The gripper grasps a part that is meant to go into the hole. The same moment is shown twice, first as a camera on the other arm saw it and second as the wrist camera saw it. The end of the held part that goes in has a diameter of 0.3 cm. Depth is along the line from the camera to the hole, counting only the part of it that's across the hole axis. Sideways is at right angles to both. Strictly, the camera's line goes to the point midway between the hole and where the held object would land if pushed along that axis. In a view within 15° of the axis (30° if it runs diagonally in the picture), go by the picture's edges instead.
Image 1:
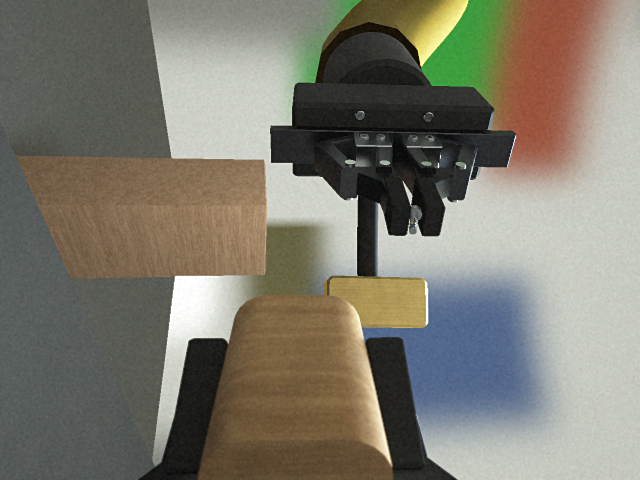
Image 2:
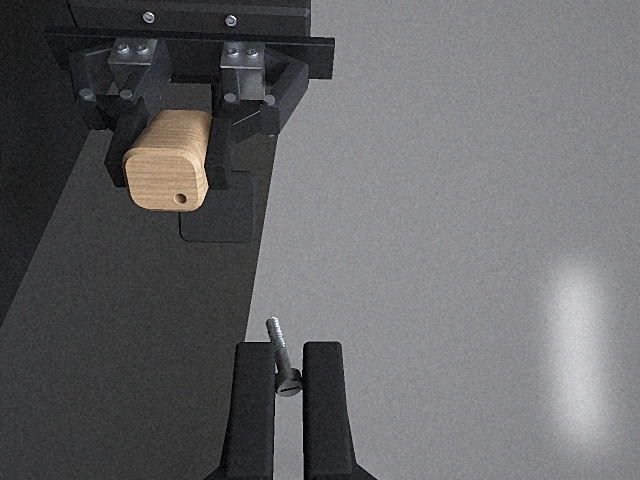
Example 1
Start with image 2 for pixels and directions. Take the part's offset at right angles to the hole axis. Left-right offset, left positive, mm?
-32.6 mm

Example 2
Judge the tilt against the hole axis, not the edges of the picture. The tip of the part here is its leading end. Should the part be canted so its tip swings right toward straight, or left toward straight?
Right

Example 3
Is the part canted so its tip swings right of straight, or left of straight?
Left

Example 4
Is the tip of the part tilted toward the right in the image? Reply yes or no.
no

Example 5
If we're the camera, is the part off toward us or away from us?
toward us
